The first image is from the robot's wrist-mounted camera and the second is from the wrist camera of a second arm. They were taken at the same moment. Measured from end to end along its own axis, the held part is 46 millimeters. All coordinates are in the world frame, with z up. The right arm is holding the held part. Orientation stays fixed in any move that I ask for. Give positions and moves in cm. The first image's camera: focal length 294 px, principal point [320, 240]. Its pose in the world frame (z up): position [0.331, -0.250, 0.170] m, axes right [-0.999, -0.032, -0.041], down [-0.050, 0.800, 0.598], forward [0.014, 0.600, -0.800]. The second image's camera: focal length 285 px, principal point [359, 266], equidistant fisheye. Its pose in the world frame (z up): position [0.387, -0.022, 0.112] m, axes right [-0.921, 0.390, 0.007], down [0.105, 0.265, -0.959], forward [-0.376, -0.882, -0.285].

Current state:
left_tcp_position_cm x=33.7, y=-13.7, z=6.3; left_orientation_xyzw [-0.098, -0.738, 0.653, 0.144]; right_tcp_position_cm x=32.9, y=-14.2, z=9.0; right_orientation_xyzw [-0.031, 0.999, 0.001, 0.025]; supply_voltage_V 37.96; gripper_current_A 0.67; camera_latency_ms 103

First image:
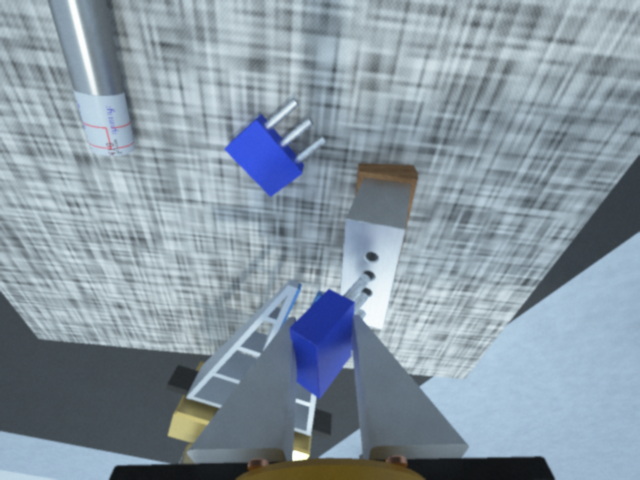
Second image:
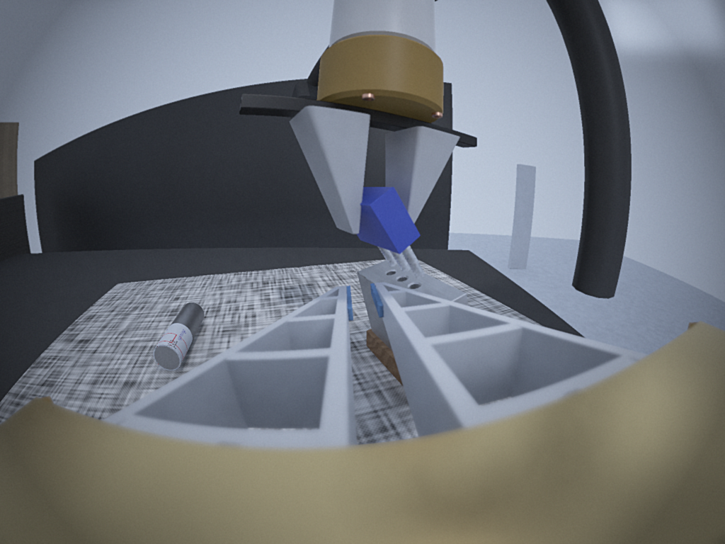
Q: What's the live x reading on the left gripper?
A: 33.7 cm
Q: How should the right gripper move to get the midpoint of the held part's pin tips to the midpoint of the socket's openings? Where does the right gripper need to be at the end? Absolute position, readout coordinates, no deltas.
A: x=32.7, y=-14.9, z=8.3
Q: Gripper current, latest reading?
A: 0.67 A
